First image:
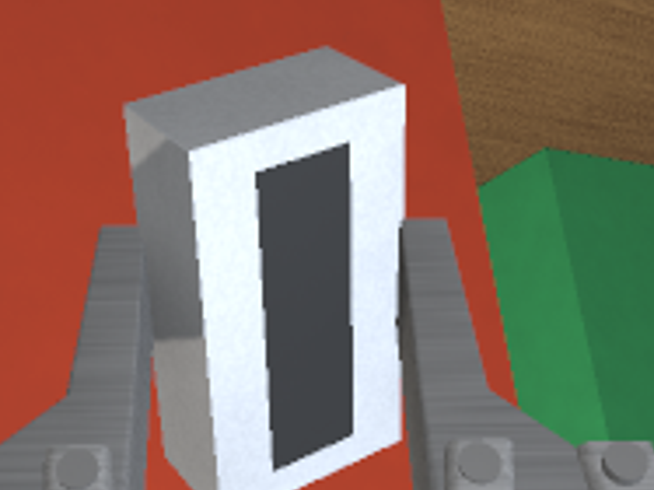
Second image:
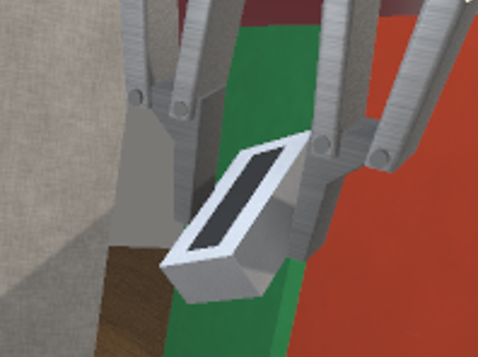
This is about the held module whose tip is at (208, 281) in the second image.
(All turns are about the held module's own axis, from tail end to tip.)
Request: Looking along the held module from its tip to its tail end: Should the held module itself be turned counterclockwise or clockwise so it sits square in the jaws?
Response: Clockwise
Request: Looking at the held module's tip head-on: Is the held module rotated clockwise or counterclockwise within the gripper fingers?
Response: Counterclockwise
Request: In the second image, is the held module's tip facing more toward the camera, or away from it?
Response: Toward
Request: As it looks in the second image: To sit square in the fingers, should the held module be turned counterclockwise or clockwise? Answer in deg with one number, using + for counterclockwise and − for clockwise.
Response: -32
